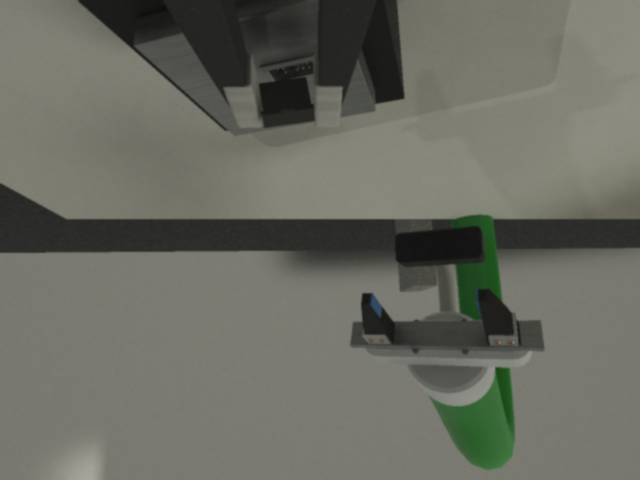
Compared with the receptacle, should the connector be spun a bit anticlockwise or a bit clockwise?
anticlockwise
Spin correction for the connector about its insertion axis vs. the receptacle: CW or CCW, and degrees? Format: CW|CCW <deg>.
CCW 18
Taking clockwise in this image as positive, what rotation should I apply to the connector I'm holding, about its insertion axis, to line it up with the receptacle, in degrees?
-18°
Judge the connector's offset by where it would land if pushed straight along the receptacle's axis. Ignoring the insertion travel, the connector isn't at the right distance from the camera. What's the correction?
Move it farther from the camera.
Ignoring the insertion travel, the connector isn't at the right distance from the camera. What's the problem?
It's too close to the camera.
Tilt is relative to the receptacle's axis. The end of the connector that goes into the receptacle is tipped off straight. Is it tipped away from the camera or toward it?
away
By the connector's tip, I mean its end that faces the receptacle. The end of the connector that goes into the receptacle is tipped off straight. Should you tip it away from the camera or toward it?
toward
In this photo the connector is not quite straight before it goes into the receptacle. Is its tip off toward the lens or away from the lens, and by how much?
Away from the lens, 6°
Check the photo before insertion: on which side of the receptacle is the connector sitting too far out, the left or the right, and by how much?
The left, 4.0 mm
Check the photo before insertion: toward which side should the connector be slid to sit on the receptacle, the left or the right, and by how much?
The right, 4.0 mm
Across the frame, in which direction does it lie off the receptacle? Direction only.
left
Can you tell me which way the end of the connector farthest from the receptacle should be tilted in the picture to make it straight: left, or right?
Left
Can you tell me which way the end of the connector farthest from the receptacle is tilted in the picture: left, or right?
Right
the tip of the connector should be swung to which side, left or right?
right
